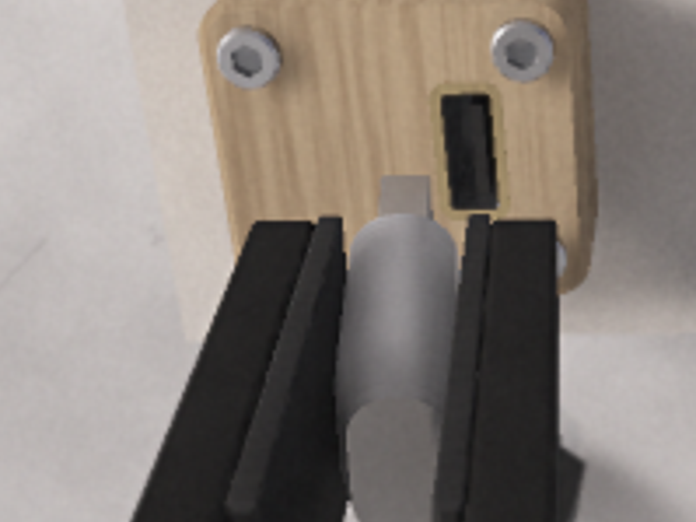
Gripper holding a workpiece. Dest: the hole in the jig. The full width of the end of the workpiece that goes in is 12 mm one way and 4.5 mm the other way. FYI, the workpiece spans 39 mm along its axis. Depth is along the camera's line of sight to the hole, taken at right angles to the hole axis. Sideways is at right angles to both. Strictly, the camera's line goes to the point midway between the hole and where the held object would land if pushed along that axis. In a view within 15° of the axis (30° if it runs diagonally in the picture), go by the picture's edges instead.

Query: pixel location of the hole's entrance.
(470, 152)
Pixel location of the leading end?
(409, 236)
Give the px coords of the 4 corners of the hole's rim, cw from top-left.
(439, 94), (490, 92), (499, 209), (450, 210)
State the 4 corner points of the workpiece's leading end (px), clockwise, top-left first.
(379, 174), (430, 173), (437, 294), (388, 296)
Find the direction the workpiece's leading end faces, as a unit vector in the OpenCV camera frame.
[-0.08, -0.48, 0.87]
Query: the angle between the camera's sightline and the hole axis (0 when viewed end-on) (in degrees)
23
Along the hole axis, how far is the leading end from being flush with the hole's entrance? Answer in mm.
21 mm
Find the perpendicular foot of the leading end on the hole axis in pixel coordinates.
(441, 240)
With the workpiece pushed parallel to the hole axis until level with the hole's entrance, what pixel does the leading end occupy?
(441, 149)
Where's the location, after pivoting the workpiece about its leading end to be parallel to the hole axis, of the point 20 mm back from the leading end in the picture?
(370, 340)
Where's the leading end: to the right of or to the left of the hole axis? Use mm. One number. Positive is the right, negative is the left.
-3
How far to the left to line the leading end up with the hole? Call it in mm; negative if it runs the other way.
-3
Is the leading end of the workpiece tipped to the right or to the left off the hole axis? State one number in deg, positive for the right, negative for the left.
-7
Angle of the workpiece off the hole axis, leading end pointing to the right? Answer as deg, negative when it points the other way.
-7
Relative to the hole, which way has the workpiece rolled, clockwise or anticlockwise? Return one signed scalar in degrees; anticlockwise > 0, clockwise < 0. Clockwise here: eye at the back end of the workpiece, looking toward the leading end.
-3
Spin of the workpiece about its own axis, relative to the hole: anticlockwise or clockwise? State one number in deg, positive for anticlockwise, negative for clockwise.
-3
